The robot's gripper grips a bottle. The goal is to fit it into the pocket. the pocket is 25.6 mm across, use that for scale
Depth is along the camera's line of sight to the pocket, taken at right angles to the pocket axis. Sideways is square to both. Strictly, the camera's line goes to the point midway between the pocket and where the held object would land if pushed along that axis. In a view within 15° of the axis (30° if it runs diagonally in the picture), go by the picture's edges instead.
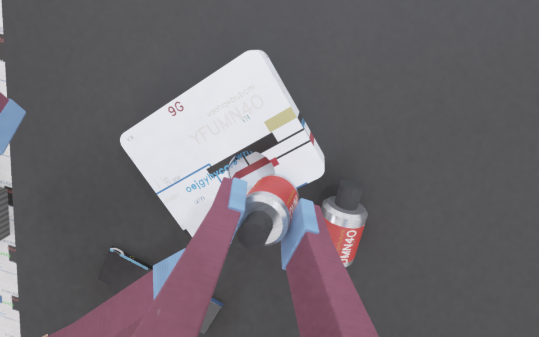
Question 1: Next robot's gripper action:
Swing the bottle's tail end 6° to the right, pivoting on its leading end. Move the bottle 16.3 mm to the left and 4.3 mm nearer to the camera. Then push it straight in.
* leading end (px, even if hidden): (276, 194)
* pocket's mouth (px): (251, 174)
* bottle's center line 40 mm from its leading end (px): (255, 230)
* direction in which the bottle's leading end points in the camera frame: [0.24, -0.29, 0.93]
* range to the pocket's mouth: 17.2 cm
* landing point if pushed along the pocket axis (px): (276, 193)
